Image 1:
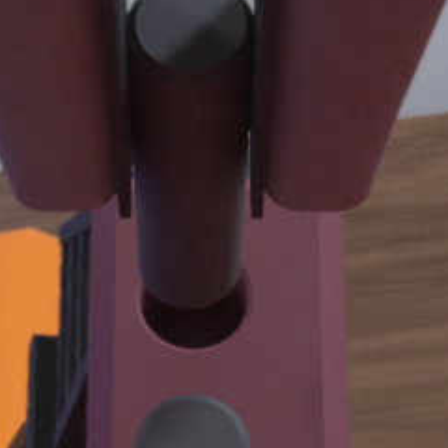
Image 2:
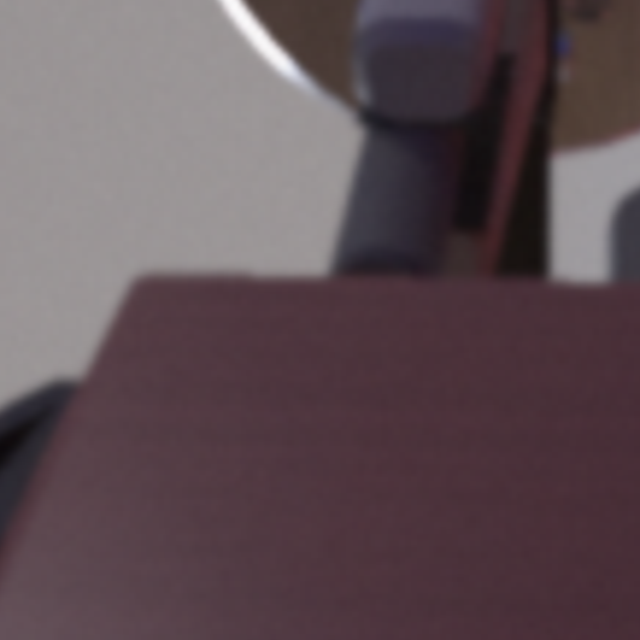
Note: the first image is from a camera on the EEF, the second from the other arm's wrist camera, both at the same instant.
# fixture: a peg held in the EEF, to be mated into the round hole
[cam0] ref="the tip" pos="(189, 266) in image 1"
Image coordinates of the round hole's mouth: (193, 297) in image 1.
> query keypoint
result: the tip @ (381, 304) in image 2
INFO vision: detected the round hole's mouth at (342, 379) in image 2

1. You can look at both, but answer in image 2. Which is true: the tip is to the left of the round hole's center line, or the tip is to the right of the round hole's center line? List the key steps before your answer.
Tip at (381, 304), round hole at (342, 379)
Gap along the axis ≈ 8.4 mm
Pushed straight in, it lands at (363, 376)
Its miss has a component of 19.6 px to the right
Scale that way ≈ 16.65 px/mm
Offset = 19.6 / 16.65 = 1.2 mm
=> right
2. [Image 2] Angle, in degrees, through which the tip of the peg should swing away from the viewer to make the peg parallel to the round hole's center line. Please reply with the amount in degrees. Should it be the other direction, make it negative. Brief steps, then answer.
Tip at (381, 304)
20 mm back along its center line: (408, 165)
If it were straight, that would be at (415, 163)
The difference has a component of 3.9 px away from the viewer
At about 12.2 px/mm, that's 3.9 / 12.2 = 0.3 mm
Its rear end leans asin(0.3 / 20) = 1° that way, so its tip points toward the viewer
=> 1
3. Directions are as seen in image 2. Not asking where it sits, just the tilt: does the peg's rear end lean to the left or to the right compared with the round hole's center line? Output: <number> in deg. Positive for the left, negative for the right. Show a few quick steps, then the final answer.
Tip at (381, 304)
20 mm back along its center line: (408, 165)
If it were straight, that would be at (415, 163)
The difference has a component of 6.7 px to the left
At about 13.54 px/mm, that's 6.7 / 13.54 = 0.5 mm
Its rear end leans asin(0.5 / 20) = 1° that way, so its tip points to the right
=> 1
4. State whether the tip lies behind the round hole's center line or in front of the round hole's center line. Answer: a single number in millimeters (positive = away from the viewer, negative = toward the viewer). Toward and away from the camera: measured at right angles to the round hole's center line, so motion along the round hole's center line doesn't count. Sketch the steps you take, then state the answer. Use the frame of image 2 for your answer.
Image 2: tip at (381, 304), round hole at (342, 379)
Image 1: tip at (189, 266), round hole at (193, 297)
Let g be the gap along the axis, d the offset away from image 2's camera, and s the offset to the right in image 2
s ≈ 1.2 mm
In image 2 it looks 5.3 mm out along the axis: 0.58 g - 0.82 d + 0.01 s = 5.3
In image 1 it looks -0.3 mm across the axis (right is positive): 0.96 d + 0.27 s = -0.3
Solving: g = 8.2 mm, d = -0.6 mm
=> -0.6
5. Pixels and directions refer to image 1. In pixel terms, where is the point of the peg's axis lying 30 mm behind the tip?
(190, 28)
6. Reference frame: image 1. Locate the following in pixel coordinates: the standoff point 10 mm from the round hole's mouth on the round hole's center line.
(193, 241)
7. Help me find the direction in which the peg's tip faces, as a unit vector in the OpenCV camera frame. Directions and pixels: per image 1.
[-0.01, 0.34, 0.94]
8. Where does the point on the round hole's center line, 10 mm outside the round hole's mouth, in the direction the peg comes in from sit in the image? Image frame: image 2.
(364, 294)
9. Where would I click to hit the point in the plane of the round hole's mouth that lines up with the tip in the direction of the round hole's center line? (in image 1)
(190, 312)
